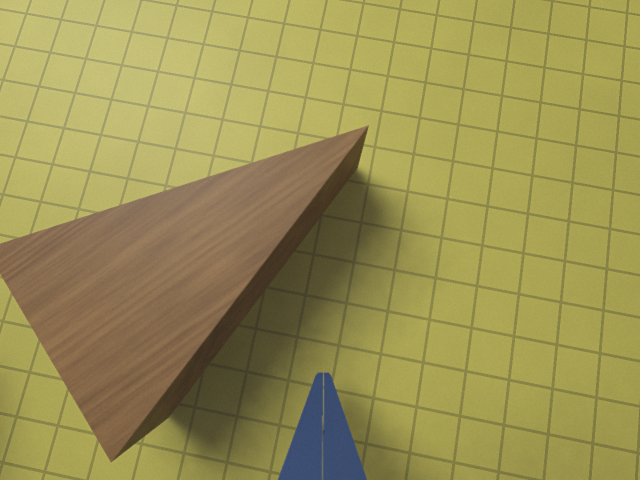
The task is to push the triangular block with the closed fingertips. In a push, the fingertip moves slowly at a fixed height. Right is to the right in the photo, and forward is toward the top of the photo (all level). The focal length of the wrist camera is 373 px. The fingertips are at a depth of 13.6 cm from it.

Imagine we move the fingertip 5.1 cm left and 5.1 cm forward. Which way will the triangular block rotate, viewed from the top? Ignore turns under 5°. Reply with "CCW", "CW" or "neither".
CCW

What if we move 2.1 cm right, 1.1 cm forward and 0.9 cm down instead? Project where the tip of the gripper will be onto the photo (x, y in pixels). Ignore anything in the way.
(376, 341)

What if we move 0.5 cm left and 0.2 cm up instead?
(309, 377)
